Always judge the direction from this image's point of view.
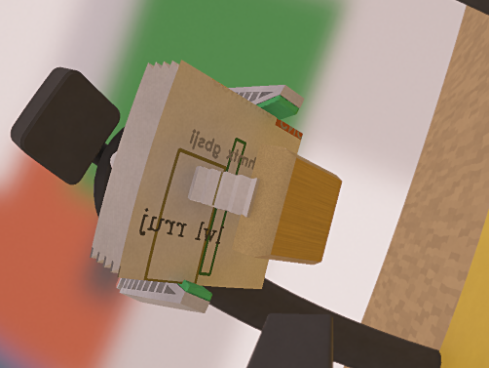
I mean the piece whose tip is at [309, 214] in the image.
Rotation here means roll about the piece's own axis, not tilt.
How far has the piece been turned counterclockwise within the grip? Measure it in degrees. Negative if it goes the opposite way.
12
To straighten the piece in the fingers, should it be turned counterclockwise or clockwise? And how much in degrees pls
12° clockwise
